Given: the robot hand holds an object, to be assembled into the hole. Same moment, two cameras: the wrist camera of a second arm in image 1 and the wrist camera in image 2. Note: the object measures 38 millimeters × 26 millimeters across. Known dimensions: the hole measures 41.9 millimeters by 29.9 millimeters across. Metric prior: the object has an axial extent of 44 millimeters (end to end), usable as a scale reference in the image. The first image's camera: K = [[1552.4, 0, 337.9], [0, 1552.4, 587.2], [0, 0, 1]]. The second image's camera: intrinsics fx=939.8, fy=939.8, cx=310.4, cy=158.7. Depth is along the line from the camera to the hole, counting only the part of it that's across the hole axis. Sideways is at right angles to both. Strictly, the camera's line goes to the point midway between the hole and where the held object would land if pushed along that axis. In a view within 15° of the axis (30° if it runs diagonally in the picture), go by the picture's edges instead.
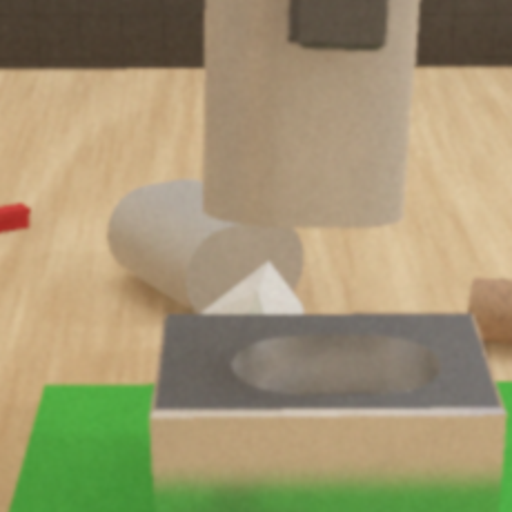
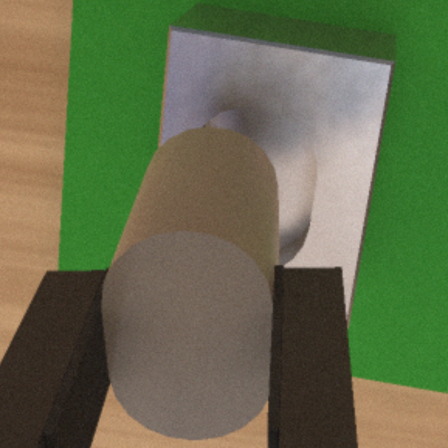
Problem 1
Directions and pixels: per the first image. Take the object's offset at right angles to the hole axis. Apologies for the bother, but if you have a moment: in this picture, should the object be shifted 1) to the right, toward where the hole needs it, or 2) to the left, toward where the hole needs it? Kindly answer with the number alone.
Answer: 1

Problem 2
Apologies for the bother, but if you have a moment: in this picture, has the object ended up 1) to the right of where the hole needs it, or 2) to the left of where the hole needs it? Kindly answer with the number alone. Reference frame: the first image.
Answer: 2

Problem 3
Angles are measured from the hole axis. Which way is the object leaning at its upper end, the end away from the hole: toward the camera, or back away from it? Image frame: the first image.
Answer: Back away from it

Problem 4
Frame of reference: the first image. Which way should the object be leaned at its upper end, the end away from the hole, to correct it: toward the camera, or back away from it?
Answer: Toward the camera

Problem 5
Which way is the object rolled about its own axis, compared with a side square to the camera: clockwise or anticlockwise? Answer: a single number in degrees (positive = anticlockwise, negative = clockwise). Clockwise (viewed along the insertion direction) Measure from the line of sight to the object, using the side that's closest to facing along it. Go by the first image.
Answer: 11

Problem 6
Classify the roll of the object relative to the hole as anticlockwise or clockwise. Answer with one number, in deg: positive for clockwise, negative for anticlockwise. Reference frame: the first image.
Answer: -8

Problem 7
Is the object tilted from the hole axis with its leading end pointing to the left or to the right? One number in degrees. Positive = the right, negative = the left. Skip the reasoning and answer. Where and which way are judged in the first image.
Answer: -2

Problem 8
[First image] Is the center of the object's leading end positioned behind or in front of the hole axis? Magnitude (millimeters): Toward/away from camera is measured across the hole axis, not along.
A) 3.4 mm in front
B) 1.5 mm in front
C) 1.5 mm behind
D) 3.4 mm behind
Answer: A
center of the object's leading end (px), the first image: (303, 212)
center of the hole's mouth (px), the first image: (336, 363)
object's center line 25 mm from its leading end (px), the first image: (309, 73)
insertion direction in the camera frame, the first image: [-0.01, 0.85, 0.52]
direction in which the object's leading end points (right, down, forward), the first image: [-0.05, 0.91, 0.42]
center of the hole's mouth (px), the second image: (249, 193)
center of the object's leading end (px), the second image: (213, 216)
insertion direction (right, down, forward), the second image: [0.09, -0.32, 0.94]
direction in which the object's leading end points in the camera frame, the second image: [-0.01, -0.38, 0.92]
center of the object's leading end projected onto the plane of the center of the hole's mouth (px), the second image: (239, 163)
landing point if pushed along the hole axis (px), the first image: (303, 370)
